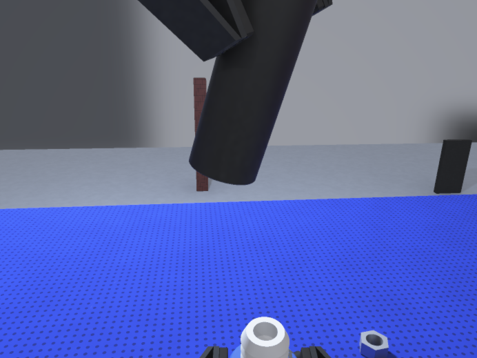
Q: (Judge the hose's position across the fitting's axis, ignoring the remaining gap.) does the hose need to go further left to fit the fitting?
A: no
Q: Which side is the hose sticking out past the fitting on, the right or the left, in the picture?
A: left
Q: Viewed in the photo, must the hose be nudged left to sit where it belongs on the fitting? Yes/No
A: No
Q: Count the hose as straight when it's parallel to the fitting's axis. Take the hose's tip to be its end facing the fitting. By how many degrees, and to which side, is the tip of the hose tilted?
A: 17° to the left
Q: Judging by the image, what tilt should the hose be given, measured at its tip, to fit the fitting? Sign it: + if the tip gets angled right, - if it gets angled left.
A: 17°
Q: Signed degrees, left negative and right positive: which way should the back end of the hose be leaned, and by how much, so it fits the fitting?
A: -17°
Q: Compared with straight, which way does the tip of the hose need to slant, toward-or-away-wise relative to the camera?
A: Away from the camera
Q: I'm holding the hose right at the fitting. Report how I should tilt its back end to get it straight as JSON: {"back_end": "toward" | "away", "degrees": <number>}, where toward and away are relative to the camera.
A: {"back_end": "toward", "degrees": 2}
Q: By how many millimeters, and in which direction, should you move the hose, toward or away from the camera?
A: 13 mm toward the camera
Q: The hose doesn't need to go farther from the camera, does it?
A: No, it doesn't.
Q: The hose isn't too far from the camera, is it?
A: Yes, it is.
